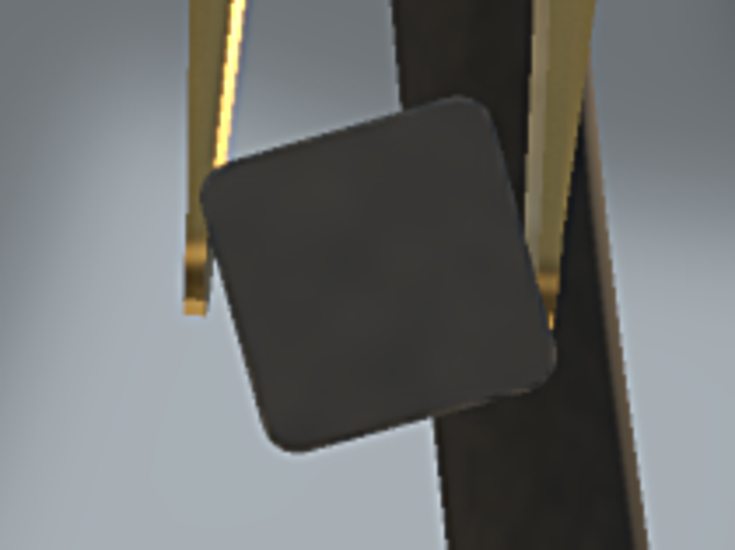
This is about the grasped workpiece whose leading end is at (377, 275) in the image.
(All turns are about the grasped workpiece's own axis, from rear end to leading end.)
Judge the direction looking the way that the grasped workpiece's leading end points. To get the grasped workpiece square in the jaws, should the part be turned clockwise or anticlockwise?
Anticlockwise
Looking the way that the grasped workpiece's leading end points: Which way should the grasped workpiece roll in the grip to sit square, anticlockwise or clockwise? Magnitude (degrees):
20° anticlockwise
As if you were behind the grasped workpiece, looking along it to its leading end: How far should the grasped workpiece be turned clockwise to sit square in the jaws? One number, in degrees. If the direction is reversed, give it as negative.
-20
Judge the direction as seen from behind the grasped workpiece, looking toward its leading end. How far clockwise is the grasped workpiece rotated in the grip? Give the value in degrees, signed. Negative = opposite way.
+20
